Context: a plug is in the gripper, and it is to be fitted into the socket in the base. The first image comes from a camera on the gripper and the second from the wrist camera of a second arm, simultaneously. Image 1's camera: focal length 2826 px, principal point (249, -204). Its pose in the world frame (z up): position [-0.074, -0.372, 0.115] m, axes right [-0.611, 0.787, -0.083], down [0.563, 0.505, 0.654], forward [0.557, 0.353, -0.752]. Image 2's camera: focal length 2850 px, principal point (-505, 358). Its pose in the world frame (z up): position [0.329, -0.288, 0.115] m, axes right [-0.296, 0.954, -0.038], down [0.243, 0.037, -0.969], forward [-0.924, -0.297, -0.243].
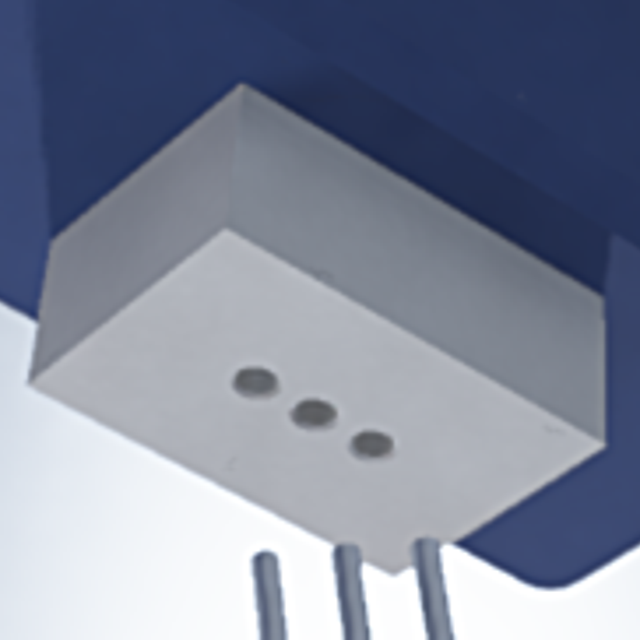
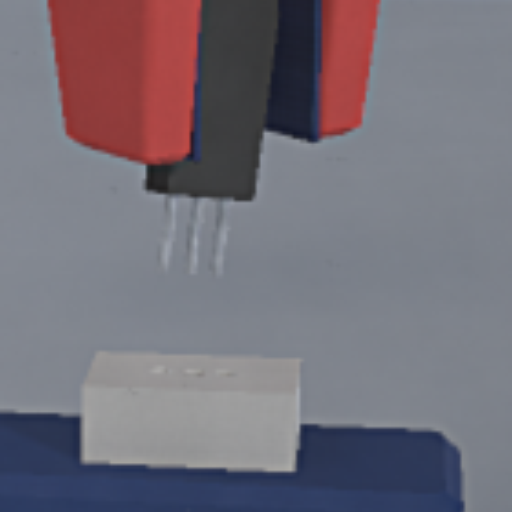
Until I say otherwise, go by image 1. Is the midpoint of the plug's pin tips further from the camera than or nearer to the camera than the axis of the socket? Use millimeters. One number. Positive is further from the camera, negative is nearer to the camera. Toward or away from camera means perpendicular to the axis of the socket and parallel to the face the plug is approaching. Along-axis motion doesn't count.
-4
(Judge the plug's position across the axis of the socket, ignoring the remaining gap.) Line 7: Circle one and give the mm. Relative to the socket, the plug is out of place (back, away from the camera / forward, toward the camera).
Forward, toward the camera, 4 mm
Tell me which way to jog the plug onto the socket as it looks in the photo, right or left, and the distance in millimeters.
Left, 2 millimeters
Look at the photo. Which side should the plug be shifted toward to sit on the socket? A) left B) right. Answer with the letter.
A
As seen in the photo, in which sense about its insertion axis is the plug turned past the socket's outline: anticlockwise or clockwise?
anticlockwise
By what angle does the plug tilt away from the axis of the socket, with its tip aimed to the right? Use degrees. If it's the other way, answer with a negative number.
-9.7
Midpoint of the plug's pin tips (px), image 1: (344, 552)
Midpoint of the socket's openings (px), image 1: (315, 415)
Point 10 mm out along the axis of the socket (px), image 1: (300, 600)
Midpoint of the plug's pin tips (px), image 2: (188, 274)
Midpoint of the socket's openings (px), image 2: (193, 372)
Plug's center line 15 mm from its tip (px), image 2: (206, 140)
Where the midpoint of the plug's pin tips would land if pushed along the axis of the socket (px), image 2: (186, 362)
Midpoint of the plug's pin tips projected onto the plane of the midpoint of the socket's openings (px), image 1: (357, 364)
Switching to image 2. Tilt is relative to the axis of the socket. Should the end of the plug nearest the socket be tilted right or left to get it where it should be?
right
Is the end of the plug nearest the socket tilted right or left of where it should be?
left
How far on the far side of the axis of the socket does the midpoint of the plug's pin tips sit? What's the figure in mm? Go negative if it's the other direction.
+4
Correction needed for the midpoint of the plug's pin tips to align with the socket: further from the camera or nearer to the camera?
Nearer
